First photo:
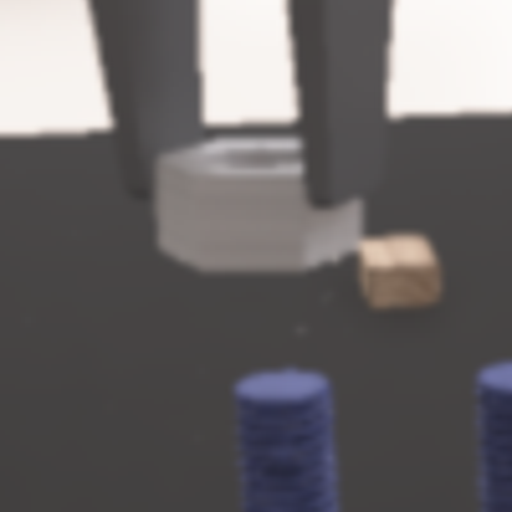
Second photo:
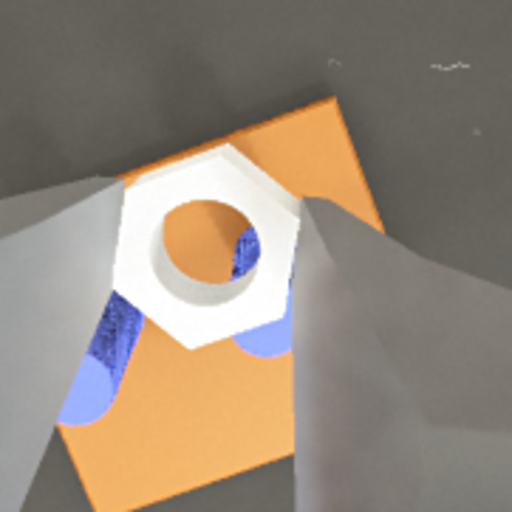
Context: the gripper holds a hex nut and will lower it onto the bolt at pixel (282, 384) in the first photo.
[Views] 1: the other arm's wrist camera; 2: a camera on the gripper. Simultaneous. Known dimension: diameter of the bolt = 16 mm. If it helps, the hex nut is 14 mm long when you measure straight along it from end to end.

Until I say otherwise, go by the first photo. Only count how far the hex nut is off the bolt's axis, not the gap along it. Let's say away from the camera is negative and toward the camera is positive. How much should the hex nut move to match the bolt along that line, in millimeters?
-24.2 mm
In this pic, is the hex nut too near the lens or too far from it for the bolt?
Too near
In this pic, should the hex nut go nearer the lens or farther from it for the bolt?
Farther
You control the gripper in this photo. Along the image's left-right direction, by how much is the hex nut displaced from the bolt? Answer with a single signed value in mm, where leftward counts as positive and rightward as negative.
+2.3 mm
